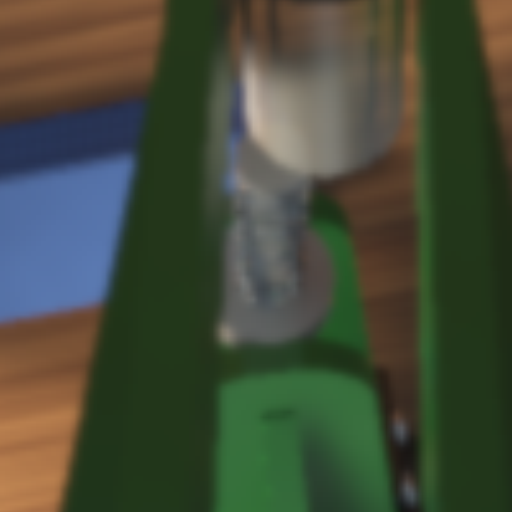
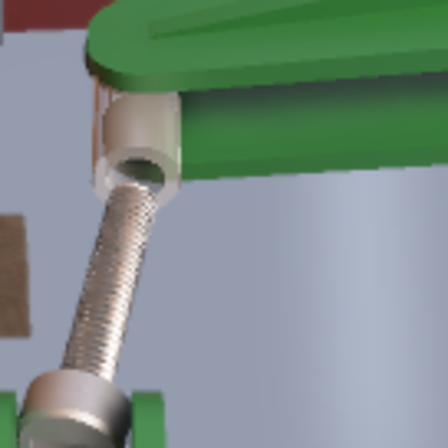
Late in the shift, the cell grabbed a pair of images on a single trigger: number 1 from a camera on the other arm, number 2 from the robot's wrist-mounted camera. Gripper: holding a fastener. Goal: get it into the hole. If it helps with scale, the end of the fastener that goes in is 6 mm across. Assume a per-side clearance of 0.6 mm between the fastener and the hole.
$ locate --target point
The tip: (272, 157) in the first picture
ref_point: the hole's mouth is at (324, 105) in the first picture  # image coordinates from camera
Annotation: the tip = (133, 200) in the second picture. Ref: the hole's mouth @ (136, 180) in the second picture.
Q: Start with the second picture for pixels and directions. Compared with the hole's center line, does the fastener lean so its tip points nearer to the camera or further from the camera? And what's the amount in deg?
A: further, 1°
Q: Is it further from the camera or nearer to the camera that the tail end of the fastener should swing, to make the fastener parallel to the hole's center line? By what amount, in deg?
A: further, 1°
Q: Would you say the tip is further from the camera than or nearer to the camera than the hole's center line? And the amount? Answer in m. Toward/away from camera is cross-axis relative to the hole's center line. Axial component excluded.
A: nearer, 0.004 m
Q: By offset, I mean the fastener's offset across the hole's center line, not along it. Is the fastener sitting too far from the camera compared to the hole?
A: No
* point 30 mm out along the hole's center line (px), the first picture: (327, 287)
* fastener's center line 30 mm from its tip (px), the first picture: (269, 269)
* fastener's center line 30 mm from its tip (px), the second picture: (83, 388)
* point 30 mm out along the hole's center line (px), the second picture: (136, 362)
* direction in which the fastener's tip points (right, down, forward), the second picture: [0.19, -0.73, 0.66]
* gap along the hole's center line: 0.008 m
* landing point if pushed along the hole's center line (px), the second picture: (133, 156)
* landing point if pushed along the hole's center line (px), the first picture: (269, 105)
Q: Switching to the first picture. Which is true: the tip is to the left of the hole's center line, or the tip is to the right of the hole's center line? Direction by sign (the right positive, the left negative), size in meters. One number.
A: -0.004
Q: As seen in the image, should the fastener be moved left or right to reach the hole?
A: Right
